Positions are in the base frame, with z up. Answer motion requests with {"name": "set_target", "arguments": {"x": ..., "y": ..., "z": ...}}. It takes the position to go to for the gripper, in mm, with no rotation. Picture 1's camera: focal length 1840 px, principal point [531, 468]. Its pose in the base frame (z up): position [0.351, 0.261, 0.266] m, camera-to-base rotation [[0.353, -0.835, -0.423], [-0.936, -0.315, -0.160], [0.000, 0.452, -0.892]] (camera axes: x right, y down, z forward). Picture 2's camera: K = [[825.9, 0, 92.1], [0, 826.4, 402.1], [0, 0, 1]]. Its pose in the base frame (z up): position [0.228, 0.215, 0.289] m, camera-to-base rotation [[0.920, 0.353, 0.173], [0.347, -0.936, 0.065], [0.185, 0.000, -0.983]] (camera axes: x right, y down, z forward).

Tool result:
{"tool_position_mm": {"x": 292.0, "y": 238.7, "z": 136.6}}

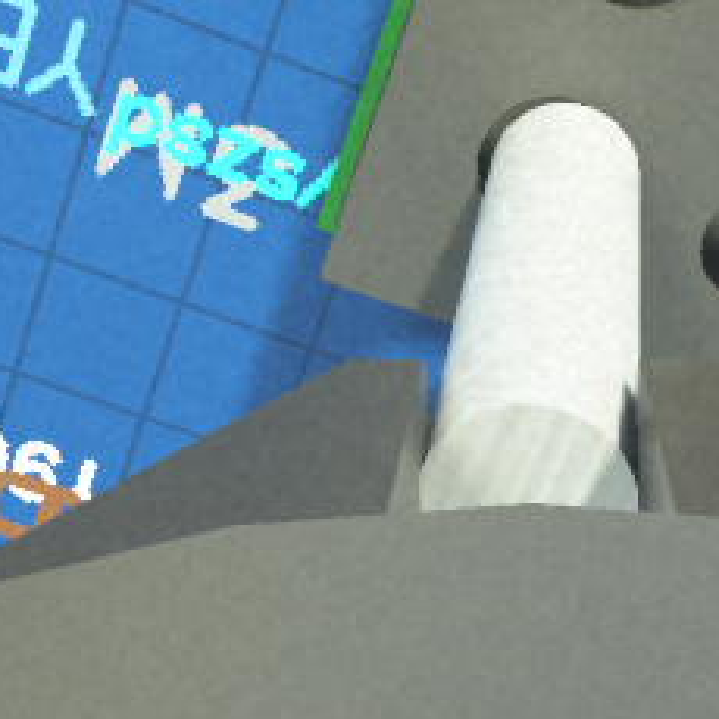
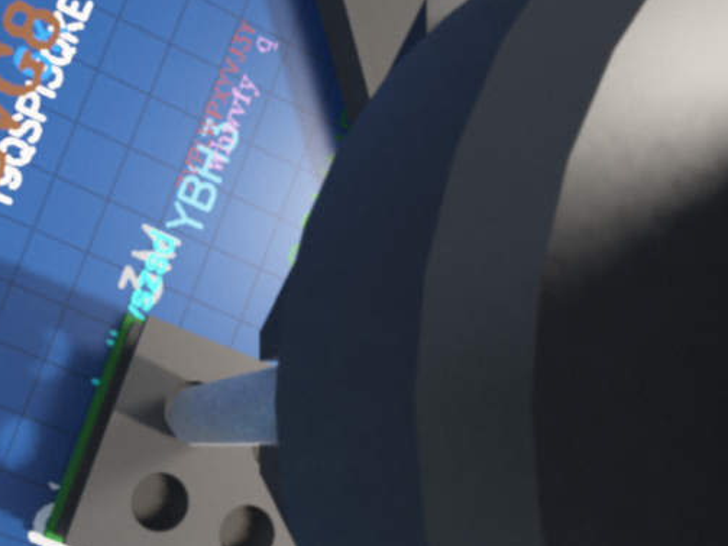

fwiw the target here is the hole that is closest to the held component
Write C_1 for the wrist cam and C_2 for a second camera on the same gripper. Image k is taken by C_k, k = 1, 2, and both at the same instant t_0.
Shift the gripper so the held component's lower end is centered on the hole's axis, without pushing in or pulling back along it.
{"name": "set_target", "arguments": {"x": 291.4, "y": 240.0, "z": 136.6}}
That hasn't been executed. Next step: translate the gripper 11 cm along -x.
{"name": "set_target", "arguments": {"x": 182.0, "y": 238.7, "z": 136.6}}
